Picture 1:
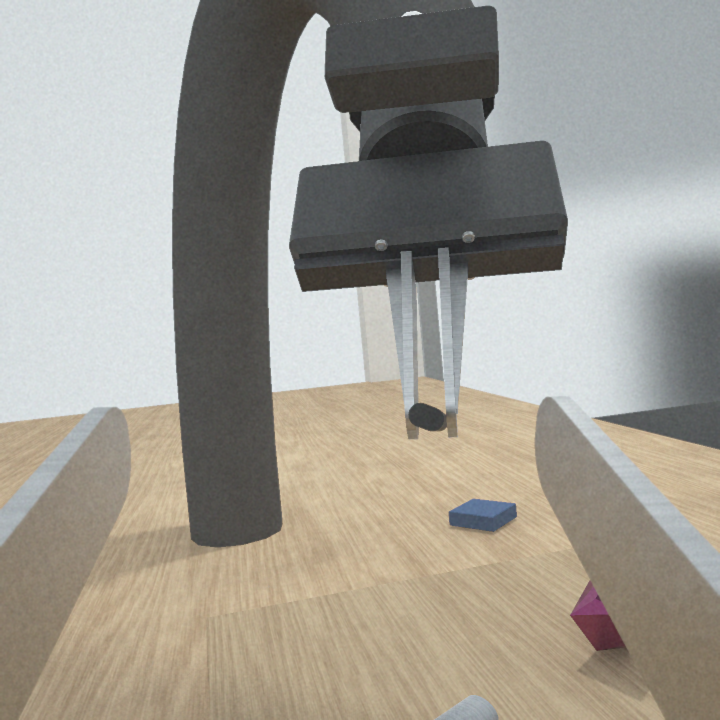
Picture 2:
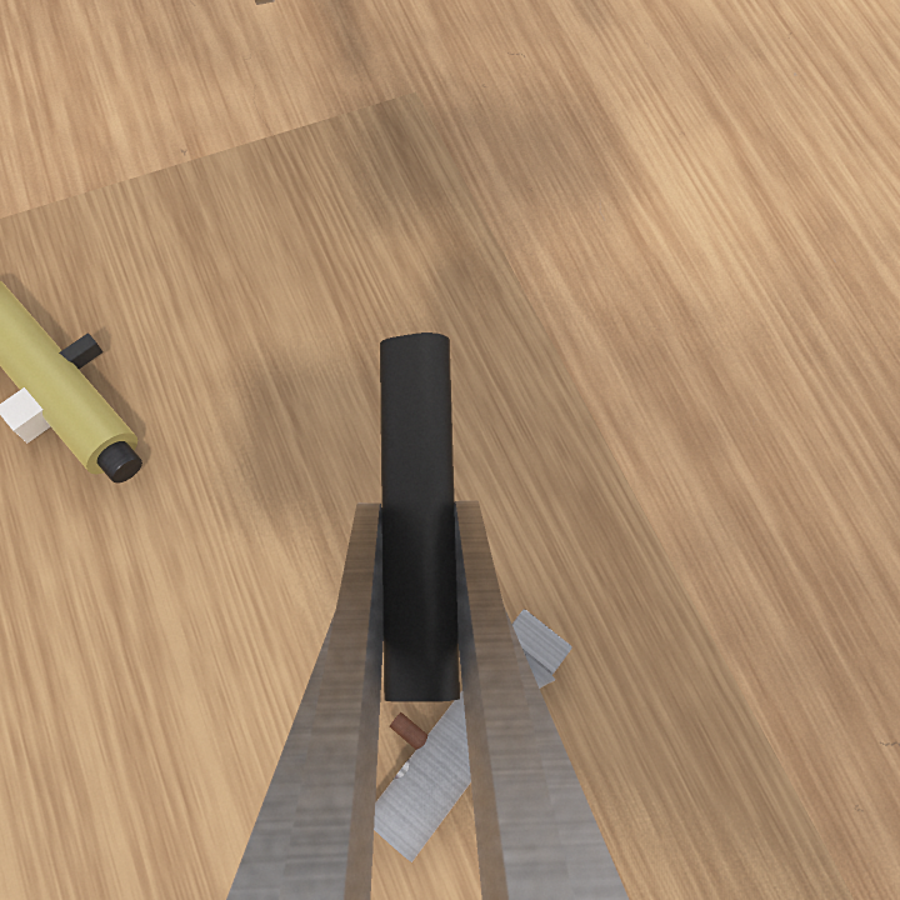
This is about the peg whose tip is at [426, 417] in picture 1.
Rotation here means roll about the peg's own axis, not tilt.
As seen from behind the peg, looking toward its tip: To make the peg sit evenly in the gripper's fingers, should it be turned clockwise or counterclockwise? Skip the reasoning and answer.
Clockwise
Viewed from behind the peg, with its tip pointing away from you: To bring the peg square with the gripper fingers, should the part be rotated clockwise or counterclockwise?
Clockwise
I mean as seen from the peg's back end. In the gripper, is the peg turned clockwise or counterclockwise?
Counterclockwise
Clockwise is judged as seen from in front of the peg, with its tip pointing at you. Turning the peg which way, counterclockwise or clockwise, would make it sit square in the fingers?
Counterclockwise
